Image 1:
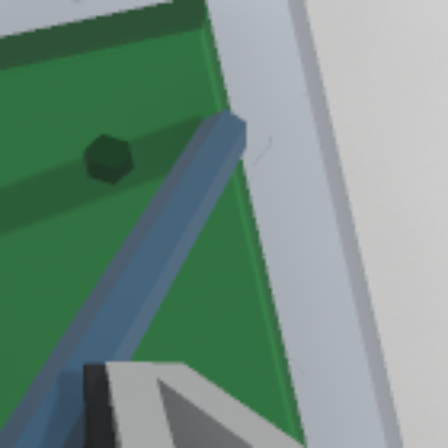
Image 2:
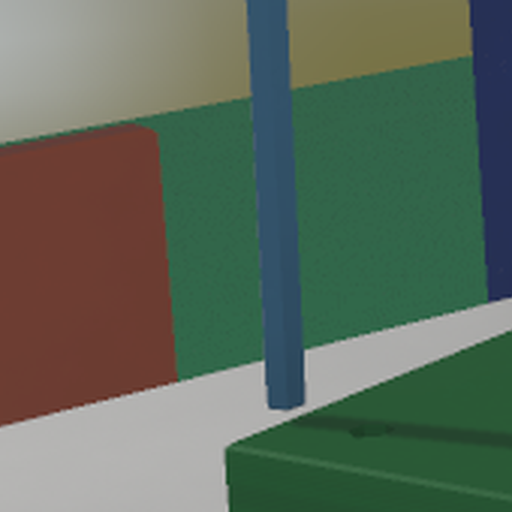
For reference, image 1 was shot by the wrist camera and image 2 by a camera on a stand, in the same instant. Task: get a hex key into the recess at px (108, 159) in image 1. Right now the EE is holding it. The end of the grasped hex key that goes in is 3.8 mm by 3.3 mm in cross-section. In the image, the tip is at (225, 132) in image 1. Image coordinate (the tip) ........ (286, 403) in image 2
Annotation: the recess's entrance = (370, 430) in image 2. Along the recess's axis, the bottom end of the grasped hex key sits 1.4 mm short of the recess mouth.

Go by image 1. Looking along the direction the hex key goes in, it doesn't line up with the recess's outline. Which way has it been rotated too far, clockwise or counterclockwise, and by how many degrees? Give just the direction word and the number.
clockwise 13

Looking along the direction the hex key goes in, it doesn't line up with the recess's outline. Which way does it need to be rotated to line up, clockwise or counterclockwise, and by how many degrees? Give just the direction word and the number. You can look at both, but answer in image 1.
counterclockwise 13

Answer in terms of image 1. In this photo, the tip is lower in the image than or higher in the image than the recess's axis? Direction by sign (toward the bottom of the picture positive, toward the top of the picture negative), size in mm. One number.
-2.6

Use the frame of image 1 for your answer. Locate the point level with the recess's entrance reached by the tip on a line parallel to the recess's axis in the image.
(225, 128)

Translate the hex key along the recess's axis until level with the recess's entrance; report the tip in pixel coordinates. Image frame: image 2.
(287, 419)

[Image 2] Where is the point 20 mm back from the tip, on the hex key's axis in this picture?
(275, 188)

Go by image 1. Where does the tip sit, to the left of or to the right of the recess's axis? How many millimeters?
8.8 mm right

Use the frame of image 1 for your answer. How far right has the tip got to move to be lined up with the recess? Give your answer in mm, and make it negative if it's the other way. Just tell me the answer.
-8.8

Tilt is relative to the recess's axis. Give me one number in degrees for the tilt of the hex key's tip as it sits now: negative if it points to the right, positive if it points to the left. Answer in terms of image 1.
-7°

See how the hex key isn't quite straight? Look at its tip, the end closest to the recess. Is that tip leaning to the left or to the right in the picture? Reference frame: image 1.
Right

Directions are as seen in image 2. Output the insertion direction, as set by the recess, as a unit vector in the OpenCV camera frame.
[0.04, 0.99, 0.15]

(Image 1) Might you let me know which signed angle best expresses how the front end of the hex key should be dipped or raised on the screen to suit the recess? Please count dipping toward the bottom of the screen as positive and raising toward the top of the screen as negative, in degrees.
-3°

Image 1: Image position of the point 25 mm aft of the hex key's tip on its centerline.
(179, 209)

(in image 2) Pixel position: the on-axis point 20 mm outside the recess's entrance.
(354, 204)

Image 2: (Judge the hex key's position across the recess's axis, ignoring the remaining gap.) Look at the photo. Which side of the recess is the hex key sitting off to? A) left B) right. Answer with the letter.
A

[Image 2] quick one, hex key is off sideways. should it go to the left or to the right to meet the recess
to the right

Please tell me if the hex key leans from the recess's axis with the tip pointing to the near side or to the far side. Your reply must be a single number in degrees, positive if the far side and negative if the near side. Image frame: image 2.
+7

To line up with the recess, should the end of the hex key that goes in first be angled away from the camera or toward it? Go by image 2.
toward
